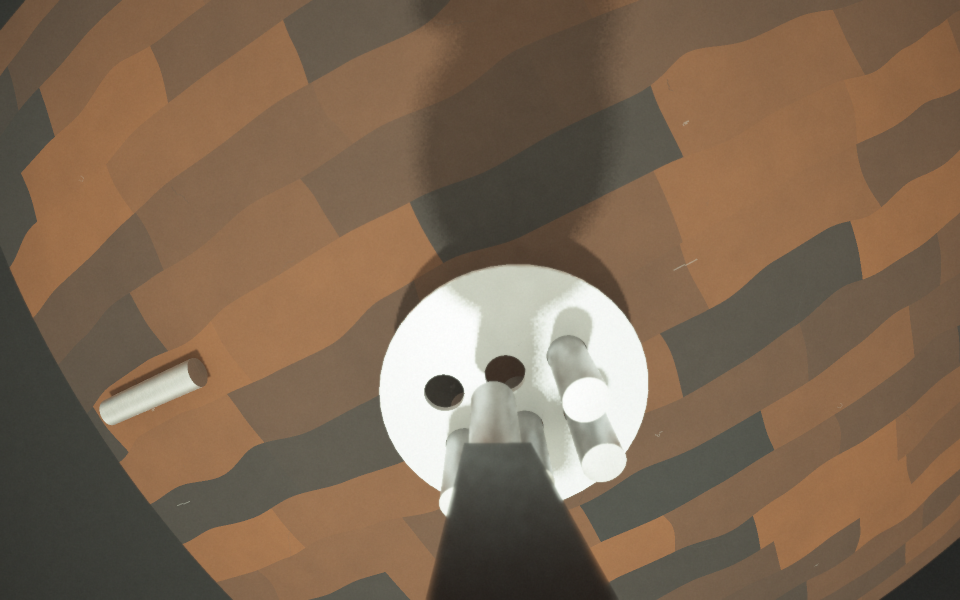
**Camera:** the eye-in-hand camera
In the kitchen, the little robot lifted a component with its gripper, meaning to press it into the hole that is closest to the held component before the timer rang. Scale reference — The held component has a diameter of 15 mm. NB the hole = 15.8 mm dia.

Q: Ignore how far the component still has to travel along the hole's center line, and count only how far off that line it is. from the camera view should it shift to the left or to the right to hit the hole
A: to the right
